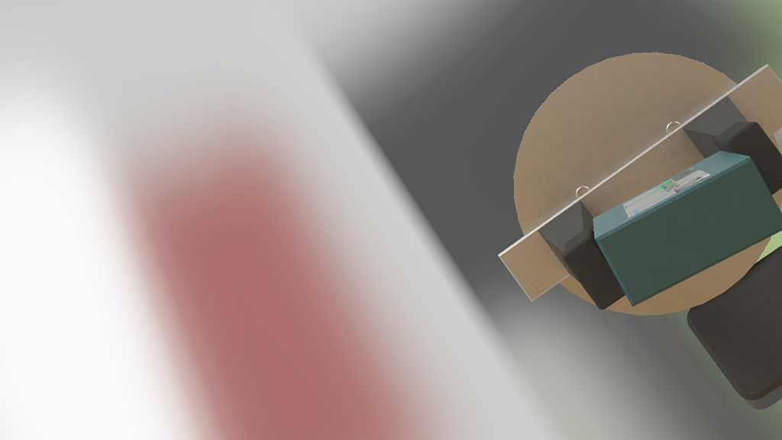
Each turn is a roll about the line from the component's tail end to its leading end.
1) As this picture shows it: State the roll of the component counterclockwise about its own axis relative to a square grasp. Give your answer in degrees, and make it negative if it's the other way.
-7
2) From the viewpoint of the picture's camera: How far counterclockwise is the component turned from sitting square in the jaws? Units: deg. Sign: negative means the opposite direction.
-7
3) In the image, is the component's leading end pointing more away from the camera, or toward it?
Toward
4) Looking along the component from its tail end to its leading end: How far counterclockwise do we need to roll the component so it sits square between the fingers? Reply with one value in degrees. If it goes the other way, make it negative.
-7
